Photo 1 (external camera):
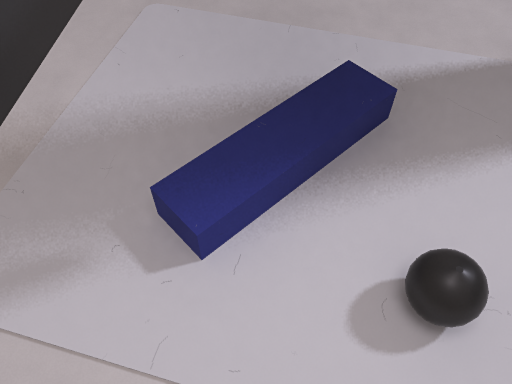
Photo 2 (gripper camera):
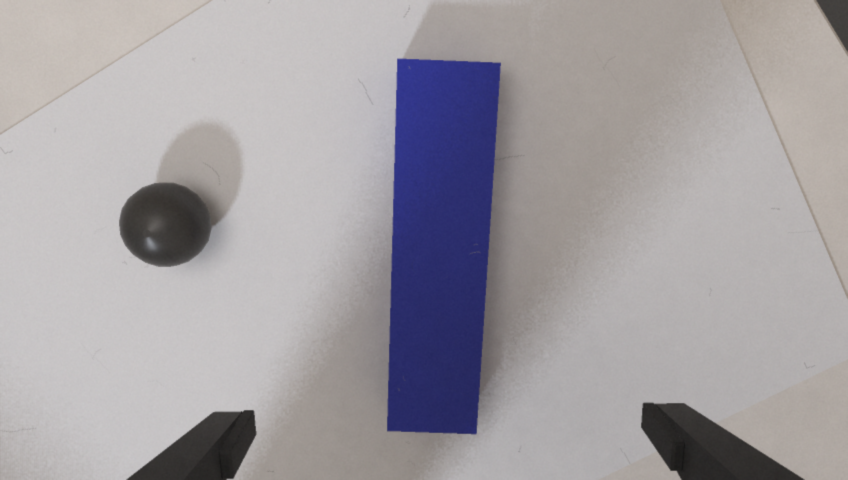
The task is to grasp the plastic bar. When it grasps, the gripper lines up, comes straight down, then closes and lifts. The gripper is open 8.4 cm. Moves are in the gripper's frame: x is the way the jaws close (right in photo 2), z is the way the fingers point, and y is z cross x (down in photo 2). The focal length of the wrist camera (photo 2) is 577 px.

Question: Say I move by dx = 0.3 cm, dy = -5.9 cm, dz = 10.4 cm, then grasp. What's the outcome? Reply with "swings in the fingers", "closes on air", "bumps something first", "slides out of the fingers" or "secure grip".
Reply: secure grip

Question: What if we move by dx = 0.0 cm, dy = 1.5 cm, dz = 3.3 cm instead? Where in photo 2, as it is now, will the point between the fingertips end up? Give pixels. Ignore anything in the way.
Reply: (442, 405)

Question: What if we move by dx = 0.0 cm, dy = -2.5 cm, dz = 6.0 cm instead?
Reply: (439, 242)

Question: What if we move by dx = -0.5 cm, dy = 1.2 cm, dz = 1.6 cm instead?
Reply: (424, 430)

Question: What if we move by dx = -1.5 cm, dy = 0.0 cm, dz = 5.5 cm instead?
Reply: (393, 326)

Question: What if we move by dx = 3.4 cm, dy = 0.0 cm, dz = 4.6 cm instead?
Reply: (556, 334)

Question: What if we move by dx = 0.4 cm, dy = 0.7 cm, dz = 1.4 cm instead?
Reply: (461, 415)
